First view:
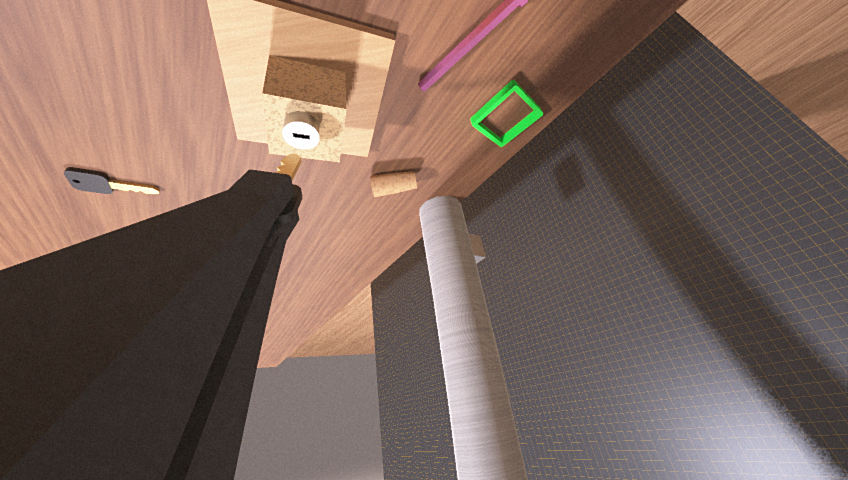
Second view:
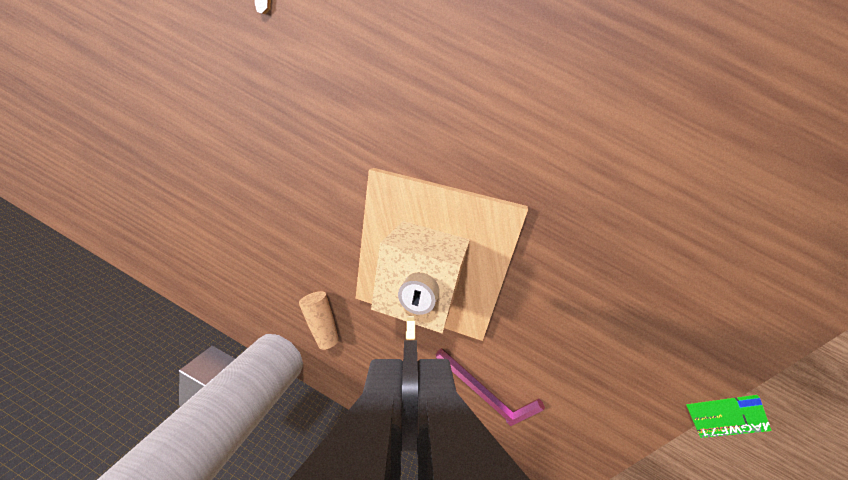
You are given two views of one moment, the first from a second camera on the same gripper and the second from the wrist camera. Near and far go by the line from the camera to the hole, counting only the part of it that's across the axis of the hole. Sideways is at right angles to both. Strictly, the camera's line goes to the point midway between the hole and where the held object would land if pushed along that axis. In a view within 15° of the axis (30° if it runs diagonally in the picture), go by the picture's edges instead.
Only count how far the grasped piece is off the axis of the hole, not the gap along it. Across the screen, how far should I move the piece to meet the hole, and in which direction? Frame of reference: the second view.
2 mm to the left
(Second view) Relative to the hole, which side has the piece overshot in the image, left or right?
Right
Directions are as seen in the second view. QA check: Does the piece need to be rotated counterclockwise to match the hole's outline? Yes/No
No
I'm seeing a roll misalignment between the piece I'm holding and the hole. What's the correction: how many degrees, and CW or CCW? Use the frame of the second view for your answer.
10° CW
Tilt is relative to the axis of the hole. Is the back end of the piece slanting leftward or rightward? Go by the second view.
It slants rightward.
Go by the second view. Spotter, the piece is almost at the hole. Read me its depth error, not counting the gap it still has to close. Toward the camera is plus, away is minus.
+3 mm
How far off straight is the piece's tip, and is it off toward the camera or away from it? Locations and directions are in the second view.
14°, away from the camera
